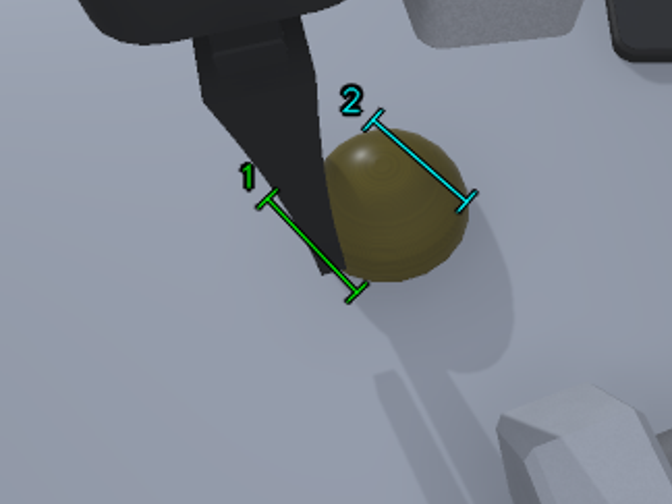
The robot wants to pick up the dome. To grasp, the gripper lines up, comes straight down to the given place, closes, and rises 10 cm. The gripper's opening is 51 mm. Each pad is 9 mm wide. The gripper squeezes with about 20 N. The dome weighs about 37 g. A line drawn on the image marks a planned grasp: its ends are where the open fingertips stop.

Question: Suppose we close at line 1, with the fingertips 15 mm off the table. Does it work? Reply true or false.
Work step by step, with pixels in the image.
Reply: Open fingertips: [267, 198] and [356, 292]
Way in: clear.
Between the pads: nothing. They close 3 mm to the side of it.
Answer: false
